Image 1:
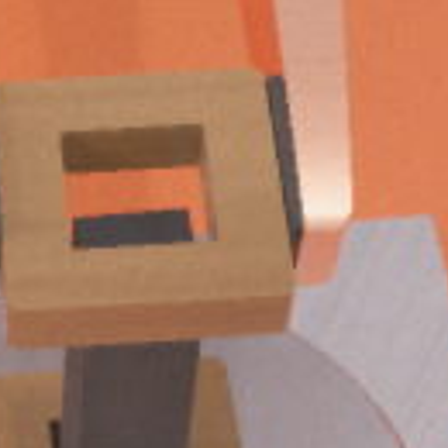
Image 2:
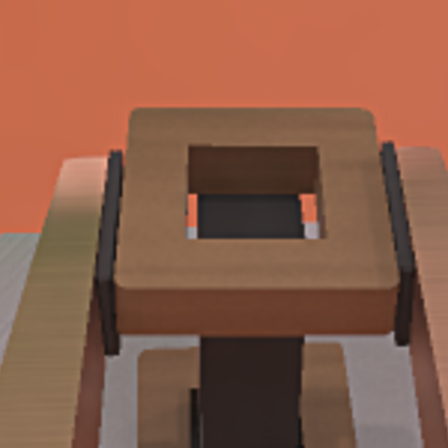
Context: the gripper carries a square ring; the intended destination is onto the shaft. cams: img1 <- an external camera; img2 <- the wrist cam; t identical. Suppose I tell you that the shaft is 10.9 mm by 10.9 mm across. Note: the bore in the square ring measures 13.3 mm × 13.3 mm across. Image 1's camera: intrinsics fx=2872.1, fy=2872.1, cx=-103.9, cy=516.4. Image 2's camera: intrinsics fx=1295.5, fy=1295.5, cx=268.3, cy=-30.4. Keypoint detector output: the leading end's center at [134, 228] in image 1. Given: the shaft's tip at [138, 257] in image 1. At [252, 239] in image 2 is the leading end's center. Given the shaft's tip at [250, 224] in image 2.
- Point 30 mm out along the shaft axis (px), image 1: [158, 38]
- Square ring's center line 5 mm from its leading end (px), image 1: [137, 196]
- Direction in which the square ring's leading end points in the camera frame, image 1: [0.02, 0.50, 0.87]
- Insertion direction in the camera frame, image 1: [0.02, 0.54, 0.84]
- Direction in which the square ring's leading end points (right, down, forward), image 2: [-0.03, 0.84, 0.54]
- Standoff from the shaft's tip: 0.9 mm
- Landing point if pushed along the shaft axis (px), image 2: [252, 245]
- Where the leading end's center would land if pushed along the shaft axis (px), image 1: [134, 234]

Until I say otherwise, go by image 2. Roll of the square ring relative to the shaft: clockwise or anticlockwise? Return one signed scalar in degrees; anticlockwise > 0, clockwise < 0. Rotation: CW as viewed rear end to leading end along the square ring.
-2

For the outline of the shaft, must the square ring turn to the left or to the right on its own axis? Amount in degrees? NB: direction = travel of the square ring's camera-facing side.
2° right

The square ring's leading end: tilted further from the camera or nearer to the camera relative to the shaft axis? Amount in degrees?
3° nearer

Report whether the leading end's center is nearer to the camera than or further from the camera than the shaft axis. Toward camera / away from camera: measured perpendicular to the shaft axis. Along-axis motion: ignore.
Nearer

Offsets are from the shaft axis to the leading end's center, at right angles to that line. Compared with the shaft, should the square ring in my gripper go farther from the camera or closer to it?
It should go farther from the camera.

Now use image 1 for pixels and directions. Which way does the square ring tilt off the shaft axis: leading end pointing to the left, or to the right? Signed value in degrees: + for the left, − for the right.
0

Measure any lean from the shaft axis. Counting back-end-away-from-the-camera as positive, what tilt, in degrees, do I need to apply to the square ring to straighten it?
3 degrees
